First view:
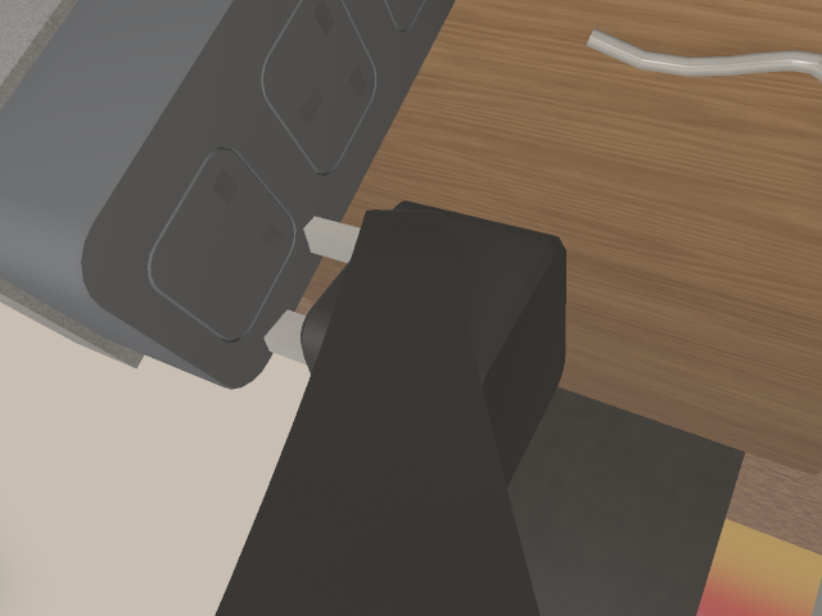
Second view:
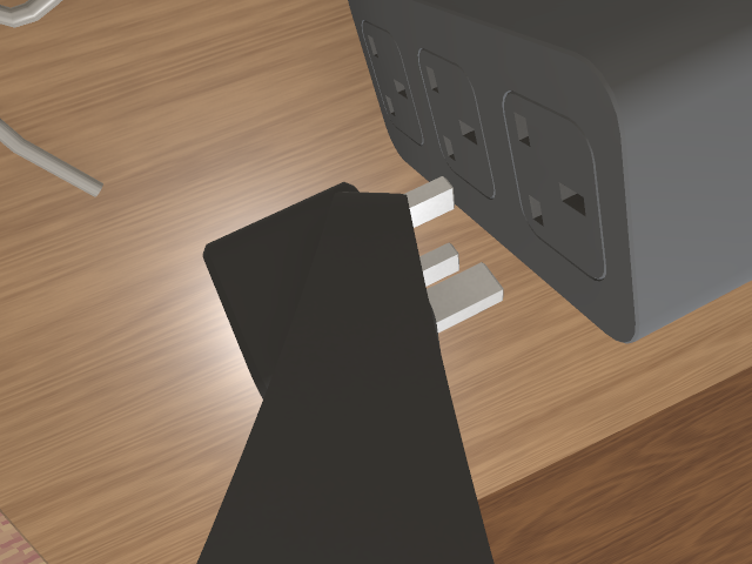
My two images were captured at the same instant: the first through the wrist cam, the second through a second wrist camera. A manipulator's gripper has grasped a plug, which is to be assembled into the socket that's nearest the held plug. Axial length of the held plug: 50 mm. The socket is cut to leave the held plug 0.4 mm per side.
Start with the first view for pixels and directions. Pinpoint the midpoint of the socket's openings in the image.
(230, 250)
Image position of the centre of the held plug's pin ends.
(298, 303)
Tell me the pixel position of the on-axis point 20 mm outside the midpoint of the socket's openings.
(302, 272)
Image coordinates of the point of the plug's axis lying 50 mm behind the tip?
(527, 379)
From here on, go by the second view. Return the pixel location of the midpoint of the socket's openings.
(552, 186)
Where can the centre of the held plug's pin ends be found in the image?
(475, 255)
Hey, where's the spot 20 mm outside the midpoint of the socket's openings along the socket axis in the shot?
(473, 224)
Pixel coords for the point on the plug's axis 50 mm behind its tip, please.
(257, 361)
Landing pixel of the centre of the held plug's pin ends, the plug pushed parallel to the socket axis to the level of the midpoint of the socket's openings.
(573, 207)
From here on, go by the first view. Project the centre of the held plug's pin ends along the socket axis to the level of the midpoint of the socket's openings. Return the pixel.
(209, 274)
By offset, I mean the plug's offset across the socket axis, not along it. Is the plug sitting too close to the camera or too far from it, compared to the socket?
Too close
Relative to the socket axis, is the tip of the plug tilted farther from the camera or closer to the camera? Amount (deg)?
0.0 degrees
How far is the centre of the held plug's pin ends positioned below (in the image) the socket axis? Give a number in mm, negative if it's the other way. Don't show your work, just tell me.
6.6
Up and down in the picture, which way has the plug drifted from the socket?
Down
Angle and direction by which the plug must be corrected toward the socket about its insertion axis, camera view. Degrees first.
19.4° counterclockwise
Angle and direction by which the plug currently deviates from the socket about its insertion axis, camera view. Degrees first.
19.4° clockwise
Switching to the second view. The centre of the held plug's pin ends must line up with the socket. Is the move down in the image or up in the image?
up
